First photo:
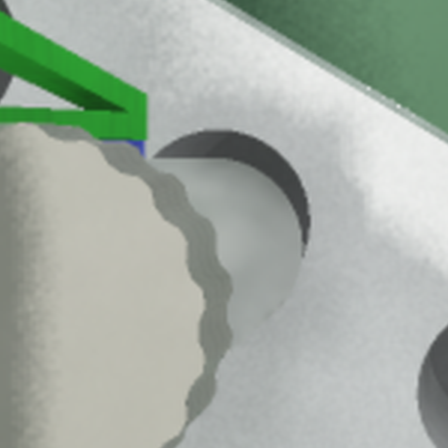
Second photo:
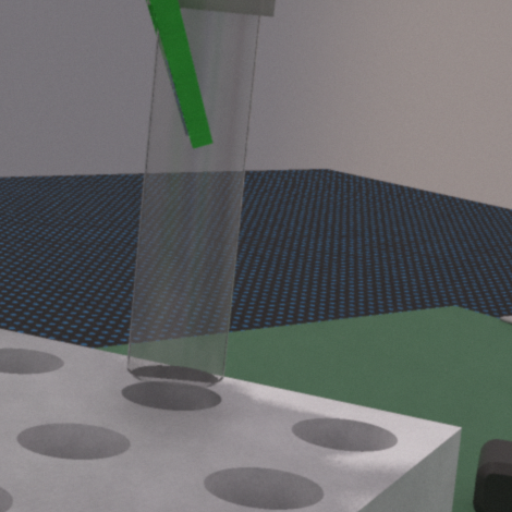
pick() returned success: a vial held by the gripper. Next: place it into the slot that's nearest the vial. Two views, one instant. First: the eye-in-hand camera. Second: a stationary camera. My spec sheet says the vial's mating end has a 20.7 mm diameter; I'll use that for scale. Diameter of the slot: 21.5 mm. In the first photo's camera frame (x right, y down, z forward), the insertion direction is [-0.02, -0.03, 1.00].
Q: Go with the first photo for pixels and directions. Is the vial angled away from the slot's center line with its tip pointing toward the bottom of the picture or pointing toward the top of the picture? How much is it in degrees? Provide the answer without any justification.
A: Down, 1°

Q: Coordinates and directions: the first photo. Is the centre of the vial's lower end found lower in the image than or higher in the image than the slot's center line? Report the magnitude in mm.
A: Lower, 2.8 mm

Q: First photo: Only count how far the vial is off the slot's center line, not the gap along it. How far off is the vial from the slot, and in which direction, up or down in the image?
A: 2.8 mm down

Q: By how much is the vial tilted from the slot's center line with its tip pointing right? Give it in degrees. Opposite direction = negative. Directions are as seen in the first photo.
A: -1
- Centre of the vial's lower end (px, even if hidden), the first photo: [213, 247]
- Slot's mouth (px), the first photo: [218, 220]
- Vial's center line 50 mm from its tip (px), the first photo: [124, 281]
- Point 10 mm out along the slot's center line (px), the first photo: [204, 226]
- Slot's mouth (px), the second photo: [171, 395]
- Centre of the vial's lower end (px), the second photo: [174, 376]
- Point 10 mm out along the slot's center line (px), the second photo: [175, 350]
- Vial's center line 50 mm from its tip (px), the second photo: [197, 141]
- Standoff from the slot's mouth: 5.0 mm
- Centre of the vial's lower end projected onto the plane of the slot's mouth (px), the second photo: [173, 399]
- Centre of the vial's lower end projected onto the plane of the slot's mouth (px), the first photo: [220, 244]

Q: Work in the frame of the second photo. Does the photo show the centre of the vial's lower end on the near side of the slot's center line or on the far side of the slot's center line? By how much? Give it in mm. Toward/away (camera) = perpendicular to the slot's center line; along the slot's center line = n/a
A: Near side, 2.8 mm

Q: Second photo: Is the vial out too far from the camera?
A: No
